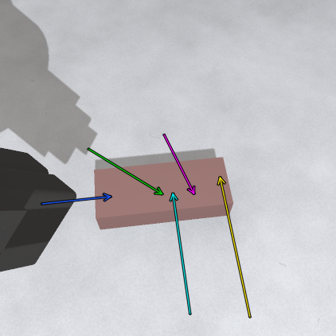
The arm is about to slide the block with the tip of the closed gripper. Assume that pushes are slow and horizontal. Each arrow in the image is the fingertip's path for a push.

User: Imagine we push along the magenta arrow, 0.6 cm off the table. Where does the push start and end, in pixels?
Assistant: From (164, 134) to (194, 193)

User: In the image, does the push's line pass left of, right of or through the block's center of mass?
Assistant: Right of it

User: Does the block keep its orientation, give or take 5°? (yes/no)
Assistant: no
